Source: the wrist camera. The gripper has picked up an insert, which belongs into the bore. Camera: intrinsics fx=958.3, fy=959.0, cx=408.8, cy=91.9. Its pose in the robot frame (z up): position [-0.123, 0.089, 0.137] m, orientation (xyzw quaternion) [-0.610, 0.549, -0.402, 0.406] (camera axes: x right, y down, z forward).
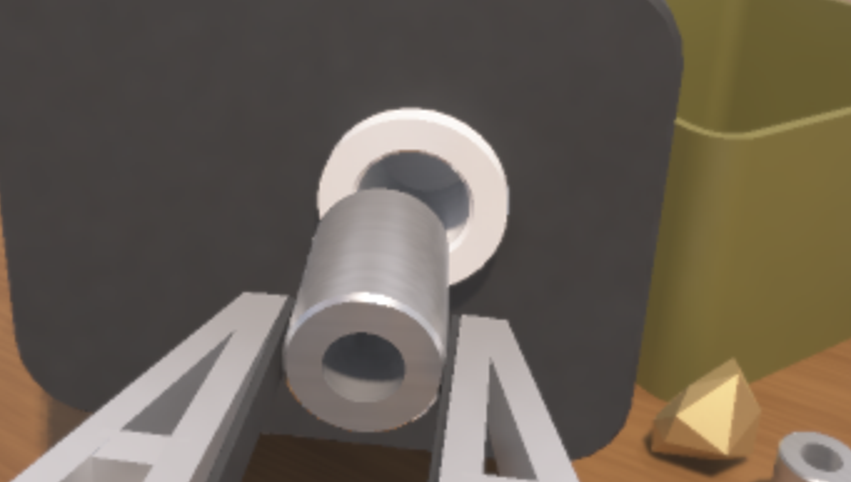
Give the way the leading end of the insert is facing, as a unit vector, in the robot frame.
[1.00, 0.02, 0.01]
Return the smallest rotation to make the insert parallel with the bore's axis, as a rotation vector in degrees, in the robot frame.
[0, 1, -3]
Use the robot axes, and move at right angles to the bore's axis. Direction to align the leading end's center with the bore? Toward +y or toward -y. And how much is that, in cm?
-y, 0.1 cm
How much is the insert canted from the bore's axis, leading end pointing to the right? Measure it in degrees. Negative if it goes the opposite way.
-3
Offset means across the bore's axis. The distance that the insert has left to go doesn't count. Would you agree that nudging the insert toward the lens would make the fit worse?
Yes
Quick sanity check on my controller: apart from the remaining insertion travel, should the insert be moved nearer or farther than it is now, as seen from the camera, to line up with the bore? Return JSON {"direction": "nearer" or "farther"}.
{"direction": "farther"}
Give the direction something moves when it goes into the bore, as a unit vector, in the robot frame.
[1.00, -0.03, 0.00]
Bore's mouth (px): [411, 207]
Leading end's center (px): [381, 249]
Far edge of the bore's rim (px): [399, 255]
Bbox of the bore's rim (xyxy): [355, 154, 469, 257]
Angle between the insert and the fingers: 4°
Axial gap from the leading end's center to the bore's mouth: 2.1 cm
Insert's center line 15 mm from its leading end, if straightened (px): [358, 335]
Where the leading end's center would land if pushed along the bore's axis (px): [404, 163]
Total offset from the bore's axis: 0.6 cm
